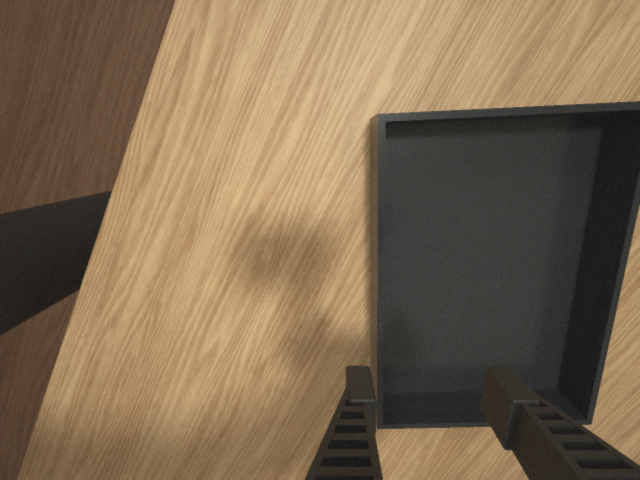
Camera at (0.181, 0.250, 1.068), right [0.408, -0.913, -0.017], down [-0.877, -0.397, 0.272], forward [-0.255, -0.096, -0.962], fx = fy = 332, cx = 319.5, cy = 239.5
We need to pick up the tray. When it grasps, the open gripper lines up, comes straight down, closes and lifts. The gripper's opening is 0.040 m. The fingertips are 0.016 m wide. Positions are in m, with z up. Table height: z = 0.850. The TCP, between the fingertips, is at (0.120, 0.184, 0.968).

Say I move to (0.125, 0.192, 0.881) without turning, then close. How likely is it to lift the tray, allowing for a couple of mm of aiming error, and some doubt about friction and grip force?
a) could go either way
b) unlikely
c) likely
a
